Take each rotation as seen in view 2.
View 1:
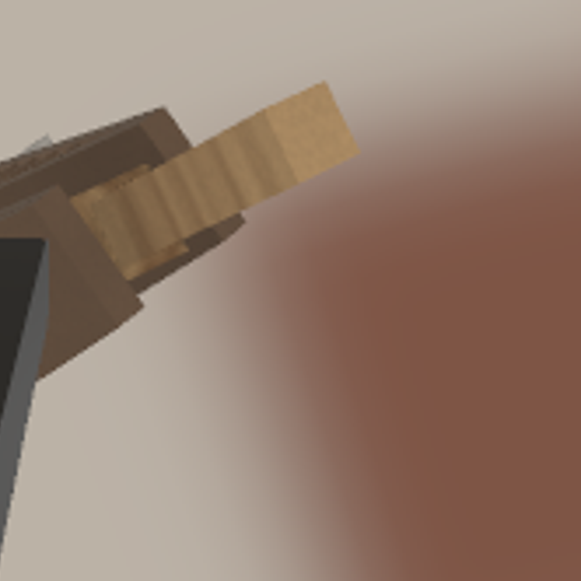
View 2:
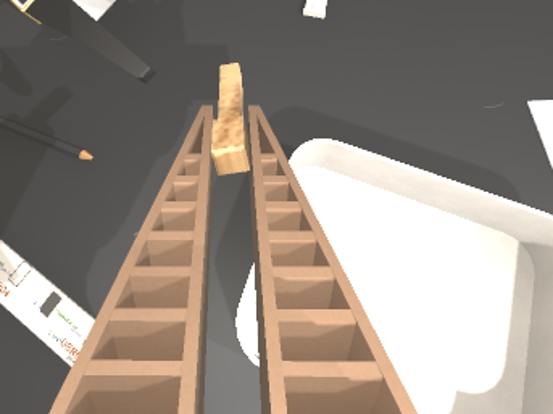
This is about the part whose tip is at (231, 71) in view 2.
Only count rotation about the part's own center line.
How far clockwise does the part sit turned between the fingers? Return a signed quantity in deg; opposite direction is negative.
-11
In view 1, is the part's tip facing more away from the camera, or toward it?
Toward
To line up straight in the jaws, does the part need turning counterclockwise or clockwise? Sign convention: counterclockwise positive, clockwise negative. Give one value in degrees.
-11
